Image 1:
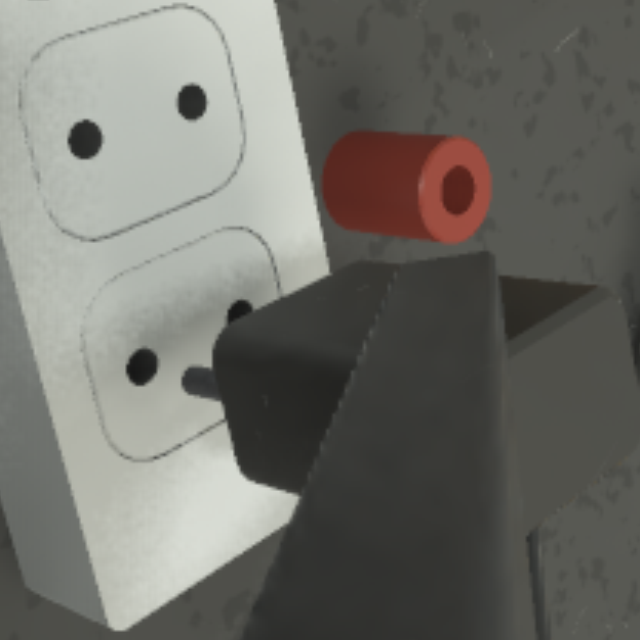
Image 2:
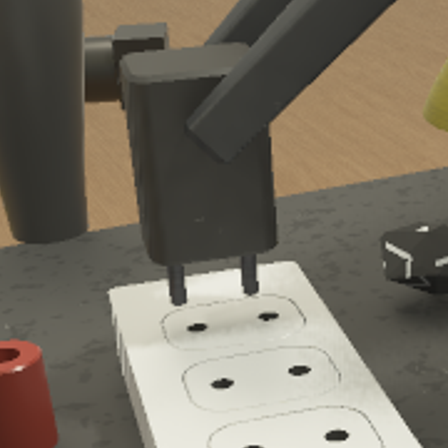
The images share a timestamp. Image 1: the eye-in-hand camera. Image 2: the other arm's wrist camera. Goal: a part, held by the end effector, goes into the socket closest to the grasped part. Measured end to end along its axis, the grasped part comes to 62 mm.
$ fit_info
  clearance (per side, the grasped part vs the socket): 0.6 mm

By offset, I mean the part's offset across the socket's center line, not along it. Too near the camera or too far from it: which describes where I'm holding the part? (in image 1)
Too far from it.

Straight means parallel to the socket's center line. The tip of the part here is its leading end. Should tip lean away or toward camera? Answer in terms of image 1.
toward
